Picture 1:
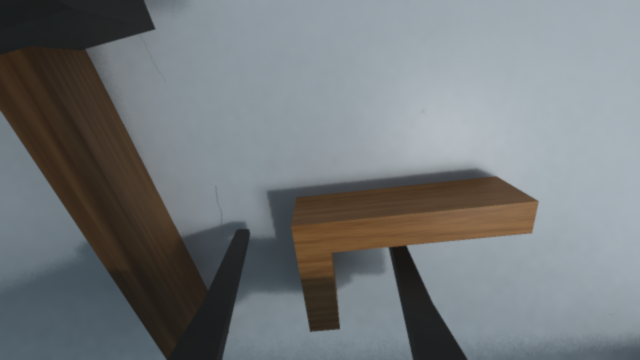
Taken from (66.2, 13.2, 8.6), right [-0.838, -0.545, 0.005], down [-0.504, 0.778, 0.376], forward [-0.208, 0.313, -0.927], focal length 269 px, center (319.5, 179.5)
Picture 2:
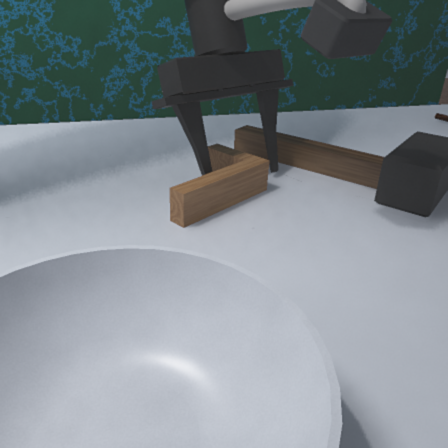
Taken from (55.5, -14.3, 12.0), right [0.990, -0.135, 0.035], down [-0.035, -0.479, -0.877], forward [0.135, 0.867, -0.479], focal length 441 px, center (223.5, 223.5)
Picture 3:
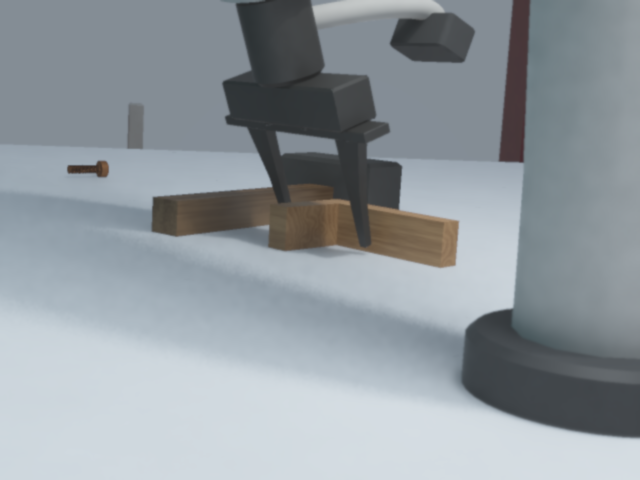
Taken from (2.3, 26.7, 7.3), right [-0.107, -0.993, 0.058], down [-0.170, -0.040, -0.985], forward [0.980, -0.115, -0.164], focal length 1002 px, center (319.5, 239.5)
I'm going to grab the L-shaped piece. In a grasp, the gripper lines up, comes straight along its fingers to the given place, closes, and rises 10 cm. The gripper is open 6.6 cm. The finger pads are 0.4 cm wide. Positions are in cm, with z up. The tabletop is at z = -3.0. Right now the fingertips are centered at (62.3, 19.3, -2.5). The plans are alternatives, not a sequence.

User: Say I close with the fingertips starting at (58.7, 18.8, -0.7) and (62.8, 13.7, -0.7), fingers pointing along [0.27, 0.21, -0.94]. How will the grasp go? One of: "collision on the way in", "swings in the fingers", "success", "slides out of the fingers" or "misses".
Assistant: success

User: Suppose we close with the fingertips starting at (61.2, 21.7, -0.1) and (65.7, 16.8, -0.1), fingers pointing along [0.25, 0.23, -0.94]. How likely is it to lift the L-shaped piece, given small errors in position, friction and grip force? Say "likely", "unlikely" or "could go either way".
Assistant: unlikely

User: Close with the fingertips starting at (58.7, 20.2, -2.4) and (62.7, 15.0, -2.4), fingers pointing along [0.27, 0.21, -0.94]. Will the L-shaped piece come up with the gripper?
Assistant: Yes

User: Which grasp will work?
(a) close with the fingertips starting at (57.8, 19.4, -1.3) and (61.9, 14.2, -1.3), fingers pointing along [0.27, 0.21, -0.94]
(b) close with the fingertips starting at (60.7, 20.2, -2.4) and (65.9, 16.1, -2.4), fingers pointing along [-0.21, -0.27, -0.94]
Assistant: (a)

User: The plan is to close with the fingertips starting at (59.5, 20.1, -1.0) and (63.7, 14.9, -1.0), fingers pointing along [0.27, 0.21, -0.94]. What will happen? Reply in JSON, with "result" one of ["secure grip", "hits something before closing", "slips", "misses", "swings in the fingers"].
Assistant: {"result": "secure grip"}

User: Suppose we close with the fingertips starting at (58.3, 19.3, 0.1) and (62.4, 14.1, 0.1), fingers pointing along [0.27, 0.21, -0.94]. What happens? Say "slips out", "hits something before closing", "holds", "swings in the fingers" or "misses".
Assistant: misses
